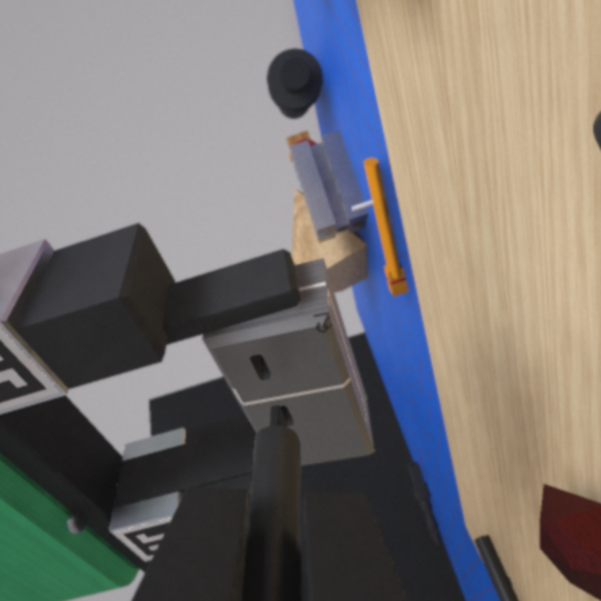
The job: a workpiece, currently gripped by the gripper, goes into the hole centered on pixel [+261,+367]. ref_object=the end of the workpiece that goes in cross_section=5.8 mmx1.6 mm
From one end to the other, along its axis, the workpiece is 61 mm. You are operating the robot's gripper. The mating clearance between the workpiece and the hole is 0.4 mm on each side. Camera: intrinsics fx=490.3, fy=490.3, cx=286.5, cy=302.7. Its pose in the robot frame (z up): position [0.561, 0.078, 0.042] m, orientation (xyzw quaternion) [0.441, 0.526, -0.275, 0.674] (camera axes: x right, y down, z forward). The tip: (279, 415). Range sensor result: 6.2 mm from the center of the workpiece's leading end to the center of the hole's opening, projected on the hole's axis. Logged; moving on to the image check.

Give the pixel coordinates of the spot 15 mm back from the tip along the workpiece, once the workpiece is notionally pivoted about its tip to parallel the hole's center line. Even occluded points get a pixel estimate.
(276, 500)
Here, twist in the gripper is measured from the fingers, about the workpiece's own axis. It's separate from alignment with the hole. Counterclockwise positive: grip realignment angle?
-16°
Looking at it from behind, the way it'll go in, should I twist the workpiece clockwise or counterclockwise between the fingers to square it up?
clockwise
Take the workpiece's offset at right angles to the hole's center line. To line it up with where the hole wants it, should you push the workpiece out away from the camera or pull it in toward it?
Pull in
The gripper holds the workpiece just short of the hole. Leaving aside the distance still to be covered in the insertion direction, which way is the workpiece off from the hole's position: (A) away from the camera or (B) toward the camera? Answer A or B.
A
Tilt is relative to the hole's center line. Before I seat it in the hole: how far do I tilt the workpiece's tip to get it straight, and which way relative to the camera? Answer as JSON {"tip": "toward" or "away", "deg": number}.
{"tip": "toward", "deg": 2}
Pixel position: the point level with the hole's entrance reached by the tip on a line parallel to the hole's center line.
(279, 387)
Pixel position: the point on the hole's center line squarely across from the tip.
(259, 396)
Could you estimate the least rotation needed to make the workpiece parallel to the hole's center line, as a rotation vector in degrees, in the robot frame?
[0, 0, -2]
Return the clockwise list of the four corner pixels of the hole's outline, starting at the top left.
(248, 356), (261, 353), (273, 378), (260, 381)
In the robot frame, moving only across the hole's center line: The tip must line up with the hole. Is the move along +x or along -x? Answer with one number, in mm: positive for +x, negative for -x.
-5.7
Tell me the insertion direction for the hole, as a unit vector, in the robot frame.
[-0.18, -0.97, -0.16]
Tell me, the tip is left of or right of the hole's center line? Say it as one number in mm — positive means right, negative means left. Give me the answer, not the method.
+3.4
